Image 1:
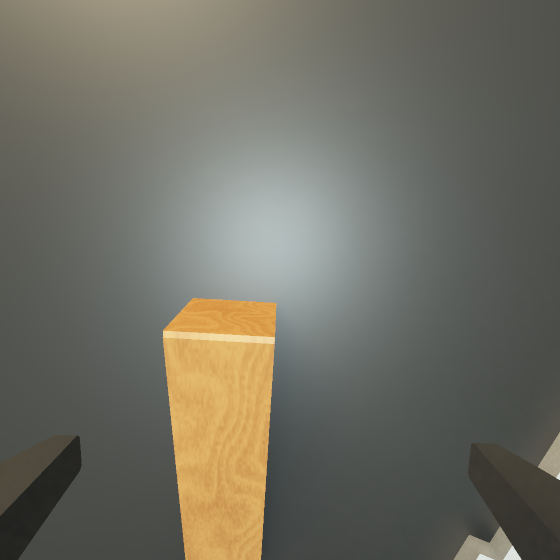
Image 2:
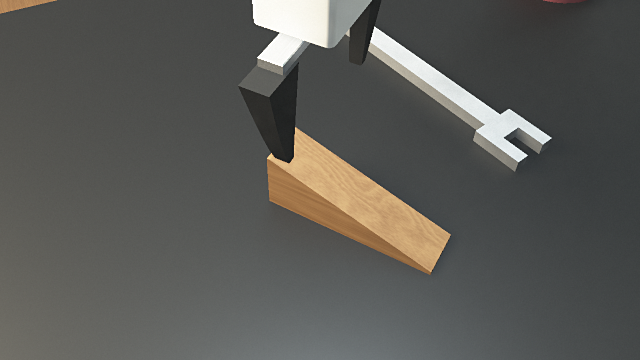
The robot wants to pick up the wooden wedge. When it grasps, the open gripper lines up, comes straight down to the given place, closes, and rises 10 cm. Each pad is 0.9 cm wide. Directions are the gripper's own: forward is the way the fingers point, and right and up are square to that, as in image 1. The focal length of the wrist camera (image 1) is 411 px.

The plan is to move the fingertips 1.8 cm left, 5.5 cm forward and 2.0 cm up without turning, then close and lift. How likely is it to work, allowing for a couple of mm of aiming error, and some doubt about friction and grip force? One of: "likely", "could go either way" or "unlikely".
likely

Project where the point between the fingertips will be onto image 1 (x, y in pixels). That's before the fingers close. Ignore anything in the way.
[228, 308]

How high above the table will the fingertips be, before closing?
1.0 cm

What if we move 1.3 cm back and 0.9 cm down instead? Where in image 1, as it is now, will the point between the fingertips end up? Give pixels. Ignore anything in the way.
[273, 532]

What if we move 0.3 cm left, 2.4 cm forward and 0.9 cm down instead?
[265, 433]

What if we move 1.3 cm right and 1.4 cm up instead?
[334, 400]

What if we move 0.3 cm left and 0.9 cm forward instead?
[264, 434]
